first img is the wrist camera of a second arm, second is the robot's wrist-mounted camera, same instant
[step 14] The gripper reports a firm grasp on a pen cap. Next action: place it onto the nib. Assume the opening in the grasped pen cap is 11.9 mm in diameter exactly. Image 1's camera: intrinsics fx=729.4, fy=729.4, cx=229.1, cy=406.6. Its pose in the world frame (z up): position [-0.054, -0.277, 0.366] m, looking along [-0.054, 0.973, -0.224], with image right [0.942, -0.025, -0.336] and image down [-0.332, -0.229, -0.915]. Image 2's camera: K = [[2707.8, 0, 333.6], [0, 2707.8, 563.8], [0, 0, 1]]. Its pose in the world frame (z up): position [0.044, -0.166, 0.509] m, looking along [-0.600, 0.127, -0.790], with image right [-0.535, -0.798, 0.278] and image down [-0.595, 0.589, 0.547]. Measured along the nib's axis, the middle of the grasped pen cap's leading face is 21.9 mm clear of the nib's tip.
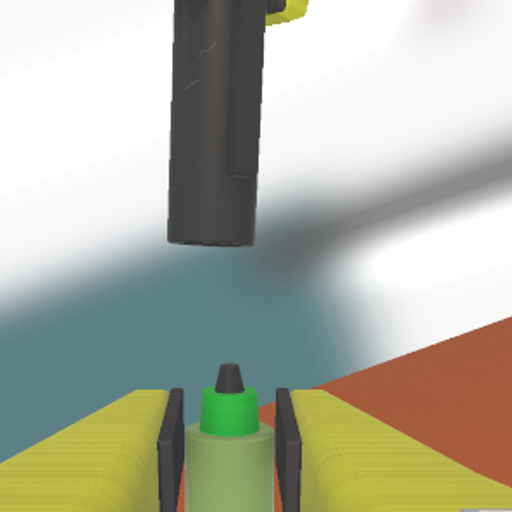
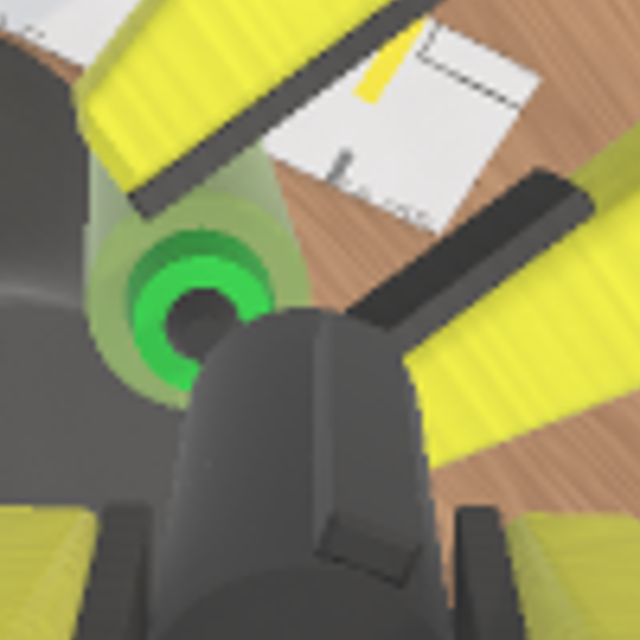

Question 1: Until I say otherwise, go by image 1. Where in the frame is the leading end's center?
(210, 244)
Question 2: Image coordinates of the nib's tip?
(229, 364)
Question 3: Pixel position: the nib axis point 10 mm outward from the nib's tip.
(229, 310)
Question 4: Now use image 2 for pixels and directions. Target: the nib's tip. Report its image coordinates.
(205, 341)
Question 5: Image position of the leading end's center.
(303, 421)
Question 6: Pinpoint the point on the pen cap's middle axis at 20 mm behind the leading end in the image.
(302, 512)
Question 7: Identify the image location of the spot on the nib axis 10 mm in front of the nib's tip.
(210, 375)
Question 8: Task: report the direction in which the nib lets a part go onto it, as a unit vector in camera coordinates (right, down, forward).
[-0.08, -0.32, 0.95]
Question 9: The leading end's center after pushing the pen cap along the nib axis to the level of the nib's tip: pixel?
(282, 340)
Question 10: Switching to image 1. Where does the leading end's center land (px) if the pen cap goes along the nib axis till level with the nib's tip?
(211, 369)
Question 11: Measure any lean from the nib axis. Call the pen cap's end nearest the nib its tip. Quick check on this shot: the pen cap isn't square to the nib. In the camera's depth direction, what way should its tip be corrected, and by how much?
Away from the camera, 3°
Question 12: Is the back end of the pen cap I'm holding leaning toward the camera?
No.
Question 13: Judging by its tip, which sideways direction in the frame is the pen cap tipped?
Left
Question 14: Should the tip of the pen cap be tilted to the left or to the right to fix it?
The tip should be tilted to the right.
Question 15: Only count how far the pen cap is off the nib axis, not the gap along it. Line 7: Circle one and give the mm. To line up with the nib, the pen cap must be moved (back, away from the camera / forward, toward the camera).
Back, away from the camera, 4.4 mm
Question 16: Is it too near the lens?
Yes
